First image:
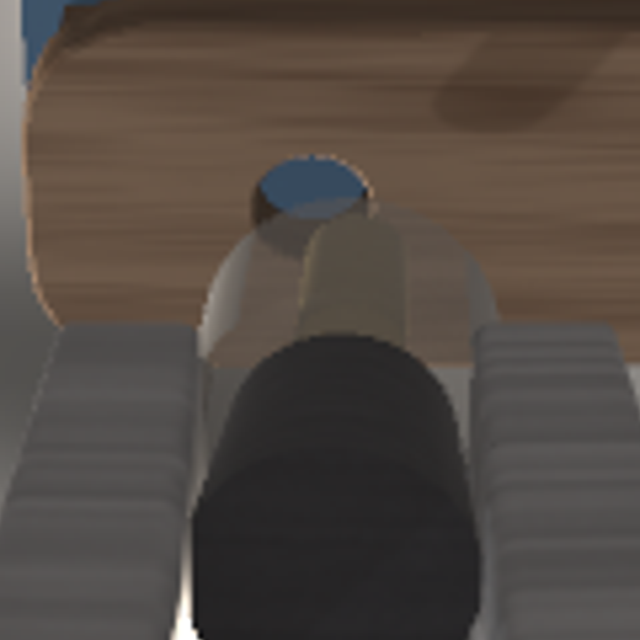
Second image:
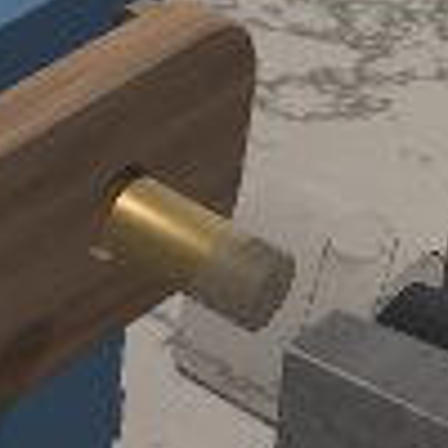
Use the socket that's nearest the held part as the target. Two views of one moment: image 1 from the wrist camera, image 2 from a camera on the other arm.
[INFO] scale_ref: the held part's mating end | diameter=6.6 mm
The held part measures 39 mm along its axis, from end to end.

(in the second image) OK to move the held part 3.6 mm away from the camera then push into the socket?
No. Swing the held part's tail end 4° up in the image and 6° towards the camera, pivoting on its leading end. Then make that move, and push it straight in.
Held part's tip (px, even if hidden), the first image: (357, 259)
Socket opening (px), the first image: (312, 209)
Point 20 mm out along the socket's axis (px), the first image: (309, 379)
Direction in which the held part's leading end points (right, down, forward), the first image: [0.06, -0.25, 0.96]
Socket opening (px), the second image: (119, 211)
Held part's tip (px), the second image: (127, 214)
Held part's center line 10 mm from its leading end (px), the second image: (229, 271)
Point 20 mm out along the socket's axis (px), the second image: (323, 306)
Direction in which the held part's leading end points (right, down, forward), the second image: [-0.77, -0.53, 0.37]
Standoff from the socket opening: 2.7 mm
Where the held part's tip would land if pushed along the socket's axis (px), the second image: (100, 201)
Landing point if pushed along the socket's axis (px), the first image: (356, 238)
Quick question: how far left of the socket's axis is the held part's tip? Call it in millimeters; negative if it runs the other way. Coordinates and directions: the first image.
-2.9
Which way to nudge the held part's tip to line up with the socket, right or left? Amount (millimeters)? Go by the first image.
2.9 mm left
